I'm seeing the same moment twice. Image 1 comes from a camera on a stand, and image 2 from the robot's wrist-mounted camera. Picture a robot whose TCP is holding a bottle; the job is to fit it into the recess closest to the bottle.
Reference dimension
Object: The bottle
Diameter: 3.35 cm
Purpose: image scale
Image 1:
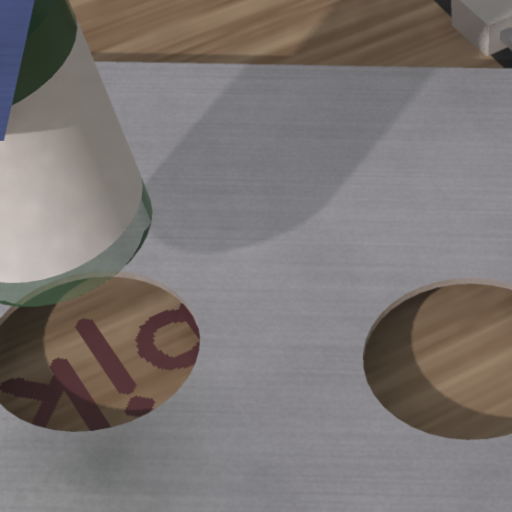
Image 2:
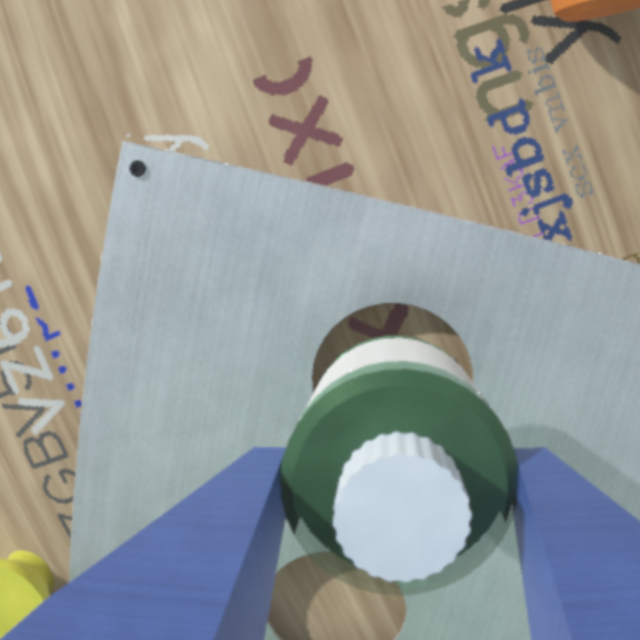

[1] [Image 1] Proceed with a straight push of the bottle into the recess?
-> No. Swing the bottle's rear end 9 deg right, pivoting on its leading end. Then guide it straight in.
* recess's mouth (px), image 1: (92, 348)
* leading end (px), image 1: (59, 240)
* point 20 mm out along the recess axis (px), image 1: (75, 270)
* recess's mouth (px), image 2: (392, 381)
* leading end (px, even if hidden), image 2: (395, 416)
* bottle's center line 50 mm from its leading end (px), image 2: (399, 485)
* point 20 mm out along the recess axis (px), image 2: (391, 410)
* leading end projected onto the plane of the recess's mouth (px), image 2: (395, 376)
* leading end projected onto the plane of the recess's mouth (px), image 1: (83, 346)

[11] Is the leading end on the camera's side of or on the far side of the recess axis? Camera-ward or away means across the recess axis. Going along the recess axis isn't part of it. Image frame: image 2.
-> camera's side

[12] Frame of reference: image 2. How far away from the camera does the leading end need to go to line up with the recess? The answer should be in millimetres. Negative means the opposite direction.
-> 1.5

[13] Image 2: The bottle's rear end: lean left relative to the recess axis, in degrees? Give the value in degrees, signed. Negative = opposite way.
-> -1
